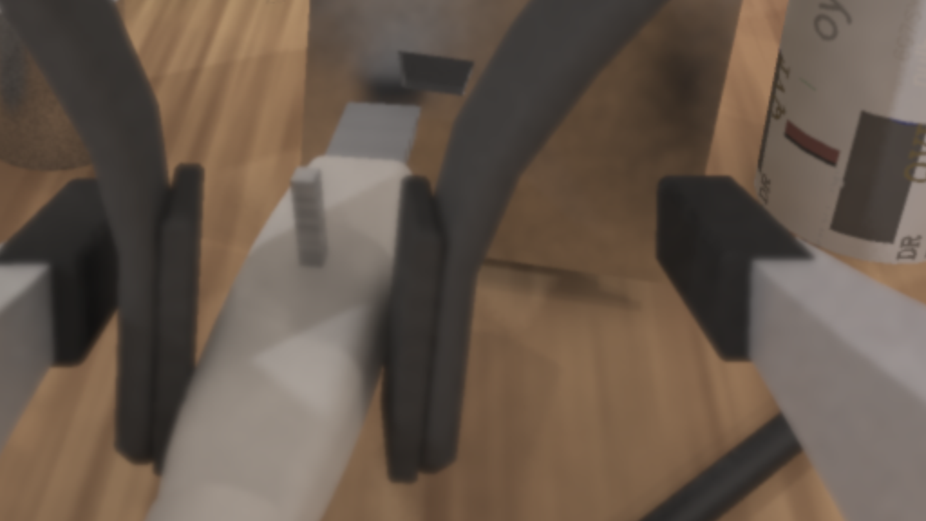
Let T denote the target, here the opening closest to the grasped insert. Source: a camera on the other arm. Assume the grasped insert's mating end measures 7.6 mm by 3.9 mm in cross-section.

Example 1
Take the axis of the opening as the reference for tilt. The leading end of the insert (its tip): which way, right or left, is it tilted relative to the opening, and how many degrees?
Right, 2.4°
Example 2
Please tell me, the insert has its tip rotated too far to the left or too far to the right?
Too far to the right.
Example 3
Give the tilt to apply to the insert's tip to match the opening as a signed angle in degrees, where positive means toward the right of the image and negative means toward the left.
-2.4°
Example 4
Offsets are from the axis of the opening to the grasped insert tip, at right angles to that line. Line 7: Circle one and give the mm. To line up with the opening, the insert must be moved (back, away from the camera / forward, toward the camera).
Forward, toward the camera, 5.1 mm
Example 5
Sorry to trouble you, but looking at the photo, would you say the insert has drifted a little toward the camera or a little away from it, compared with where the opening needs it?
away
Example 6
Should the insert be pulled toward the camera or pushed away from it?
pulled
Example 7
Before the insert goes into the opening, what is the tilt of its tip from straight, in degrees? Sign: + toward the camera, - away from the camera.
+3.2°
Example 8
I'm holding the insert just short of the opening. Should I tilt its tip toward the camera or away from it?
Away from the camera.
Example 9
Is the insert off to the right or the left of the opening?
It's off to the left.
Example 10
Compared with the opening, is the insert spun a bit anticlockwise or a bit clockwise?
anticlockwise
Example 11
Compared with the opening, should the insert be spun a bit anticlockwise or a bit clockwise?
clockwise
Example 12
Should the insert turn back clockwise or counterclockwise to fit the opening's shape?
clockwise
